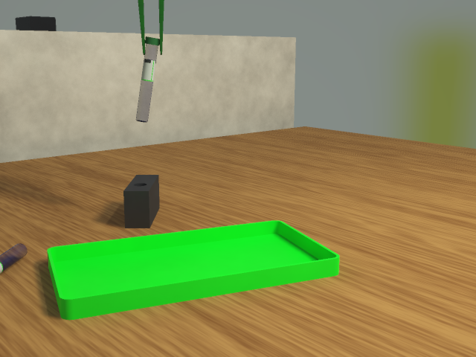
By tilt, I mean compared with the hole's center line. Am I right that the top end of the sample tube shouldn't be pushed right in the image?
Yes
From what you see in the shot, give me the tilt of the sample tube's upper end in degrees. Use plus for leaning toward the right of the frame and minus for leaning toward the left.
9°
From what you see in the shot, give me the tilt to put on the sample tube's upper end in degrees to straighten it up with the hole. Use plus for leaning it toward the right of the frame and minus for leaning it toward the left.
-9°
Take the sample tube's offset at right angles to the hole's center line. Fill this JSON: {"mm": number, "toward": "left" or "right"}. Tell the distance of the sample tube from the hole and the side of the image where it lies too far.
{"mm": 4, "toward": "right"}
